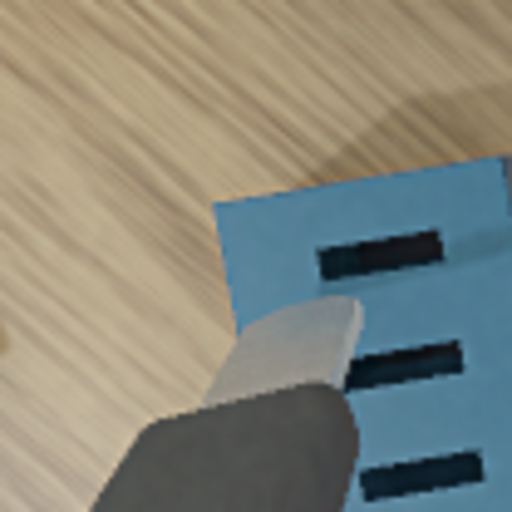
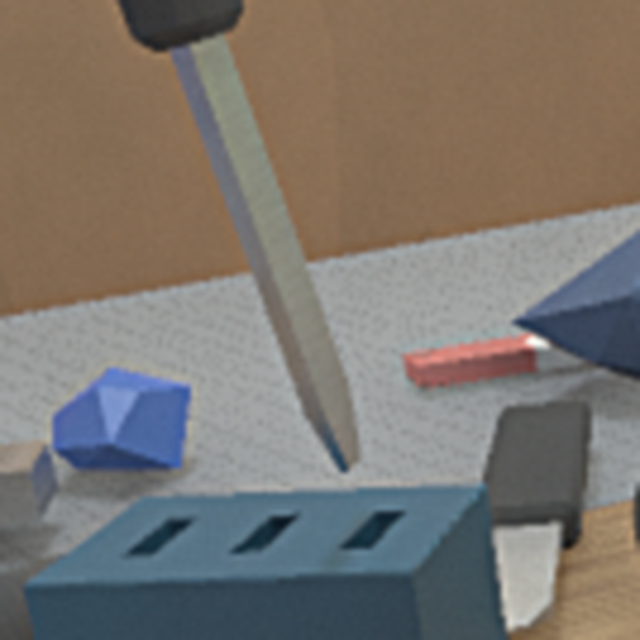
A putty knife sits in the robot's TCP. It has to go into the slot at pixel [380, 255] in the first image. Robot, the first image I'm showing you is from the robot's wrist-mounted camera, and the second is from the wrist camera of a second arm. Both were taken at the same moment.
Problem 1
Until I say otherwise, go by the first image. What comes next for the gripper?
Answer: Swing the putty knife's rear end 3 deg to the left and 10 deg toward the top of the picture, pivoting on its tip. Turn it 4 deg clockwise, as seen from its rear end. Shift the putty knife 0.69 cm to the right and 0.53 cm toward the top of the picture. Then slide it straight in.
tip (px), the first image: x=312, y=305
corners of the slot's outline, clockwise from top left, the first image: x=315, y=249, x=439, y=228, x=445, y=261, x=322, y=282
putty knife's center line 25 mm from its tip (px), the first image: x=285, y=365
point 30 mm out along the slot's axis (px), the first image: x=338, y=269
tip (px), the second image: x=351, y=464
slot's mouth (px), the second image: x=373, y=529
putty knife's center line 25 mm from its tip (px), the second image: x=276, y=260
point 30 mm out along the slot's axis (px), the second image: x=331, y=271
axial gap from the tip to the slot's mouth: 0.57 cm
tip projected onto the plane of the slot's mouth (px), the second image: x=359, y=511
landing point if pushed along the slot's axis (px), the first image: x=321, y=301
